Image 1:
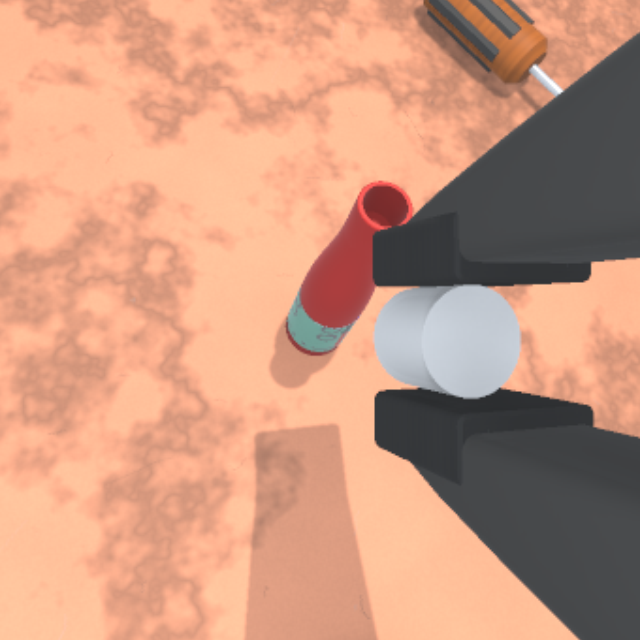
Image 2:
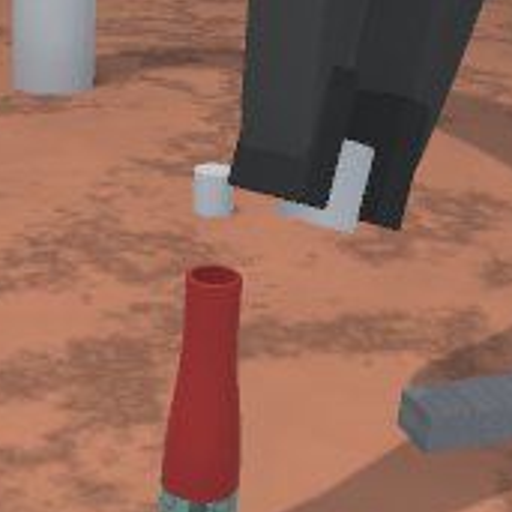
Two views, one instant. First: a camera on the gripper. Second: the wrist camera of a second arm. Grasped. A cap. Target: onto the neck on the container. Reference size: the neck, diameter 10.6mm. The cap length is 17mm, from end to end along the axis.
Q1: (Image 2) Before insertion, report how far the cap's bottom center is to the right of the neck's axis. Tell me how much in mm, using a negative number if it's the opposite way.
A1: 18.5

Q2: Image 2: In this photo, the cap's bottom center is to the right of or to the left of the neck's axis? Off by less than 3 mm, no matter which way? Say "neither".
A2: Right

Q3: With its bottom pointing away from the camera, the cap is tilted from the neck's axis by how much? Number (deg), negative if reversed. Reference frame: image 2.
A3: -19

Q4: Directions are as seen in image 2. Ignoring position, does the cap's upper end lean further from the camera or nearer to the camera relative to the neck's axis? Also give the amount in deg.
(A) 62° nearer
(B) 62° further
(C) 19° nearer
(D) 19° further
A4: D

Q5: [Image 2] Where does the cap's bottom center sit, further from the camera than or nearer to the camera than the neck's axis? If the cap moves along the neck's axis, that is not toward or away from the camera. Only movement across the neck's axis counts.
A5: Further

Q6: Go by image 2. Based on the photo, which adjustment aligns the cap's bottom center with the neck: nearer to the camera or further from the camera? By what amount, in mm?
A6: Nearer, 19.4 mm
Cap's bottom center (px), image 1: [418, 336]
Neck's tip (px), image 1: [385, 205]
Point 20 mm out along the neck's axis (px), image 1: [421, 144]
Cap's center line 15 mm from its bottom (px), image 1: [464, 340]
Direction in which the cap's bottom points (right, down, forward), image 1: [-0.36, 0.03, 0.93]
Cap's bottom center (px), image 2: [314, 223]
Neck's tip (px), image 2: [214, 275]
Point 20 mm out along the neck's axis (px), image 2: [220, 172]
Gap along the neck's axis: 4.8 mm
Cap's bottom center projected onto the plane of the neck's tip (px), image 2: [312, 246]
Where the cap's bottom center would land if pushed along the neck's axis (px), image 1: [408, 345]
